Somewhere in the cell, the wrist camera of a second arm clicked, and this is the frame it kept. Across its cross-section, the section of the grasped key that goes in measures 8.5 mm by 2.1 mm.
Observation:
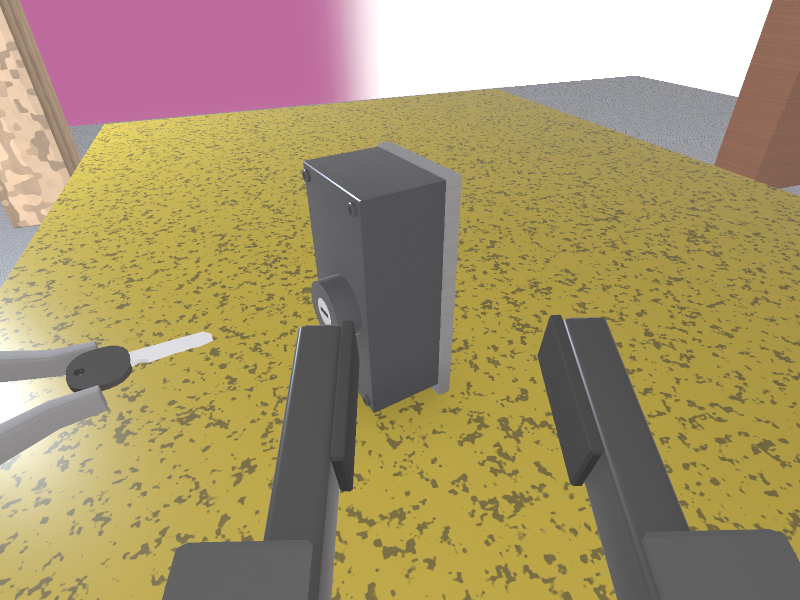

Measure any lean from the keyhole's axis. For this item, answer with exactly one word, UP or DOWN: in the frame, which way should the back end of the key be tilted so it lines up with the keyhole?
DOWN
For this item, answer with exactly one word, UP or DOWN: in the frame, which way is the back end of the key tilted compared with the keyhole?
UP
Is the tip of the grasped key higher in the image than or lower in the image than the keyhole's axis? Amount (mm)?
5.7 mm higher
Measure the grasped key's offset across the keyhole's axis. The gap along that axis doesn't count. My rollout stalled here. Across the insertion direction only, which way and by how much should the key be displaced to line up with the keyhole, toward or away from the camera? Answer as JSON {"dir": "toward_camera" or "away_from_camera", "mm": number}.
{"dir": "toward_camera", "mm": 9.0}
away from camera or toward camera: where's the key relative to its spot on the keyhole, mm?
away from camera, 9.0 mm
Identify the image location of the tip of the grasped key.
(212, 337)
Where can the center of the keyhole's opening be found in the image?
(324, 312)
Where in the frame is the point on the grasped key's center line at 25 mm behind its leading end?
(152, 354)
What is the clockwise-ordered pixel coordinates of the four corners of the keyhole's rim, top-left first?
(320, 305), (328, 314), (328, 319), (320, 309)
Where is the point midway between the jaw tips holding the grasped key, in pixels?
(101, 374)
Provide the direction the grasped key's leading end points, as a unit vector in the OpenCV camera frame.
[0.88, -0.26, 0.40]
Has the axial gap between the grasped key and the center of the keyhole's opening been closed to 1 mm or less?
No
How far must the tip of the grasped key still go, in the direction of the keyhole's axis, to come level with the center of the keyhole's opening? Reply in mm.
50.4 mm
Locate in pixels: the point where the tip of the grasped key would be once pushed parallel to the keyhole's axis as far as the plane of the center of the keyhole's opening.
(315, 302)
